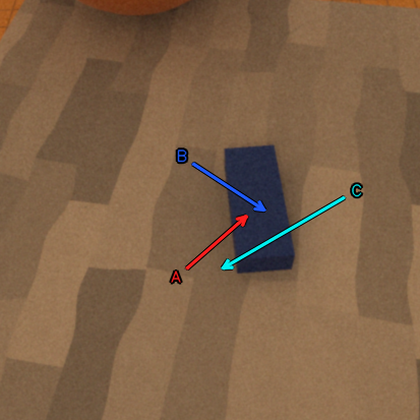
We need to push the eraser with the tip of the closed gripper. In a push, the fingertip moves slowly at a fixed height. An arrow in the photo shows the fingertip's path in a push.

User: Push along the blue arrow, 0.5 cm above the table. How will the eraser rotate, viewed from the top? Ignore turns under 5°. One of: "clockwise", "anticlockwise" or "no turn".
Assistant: clockwise
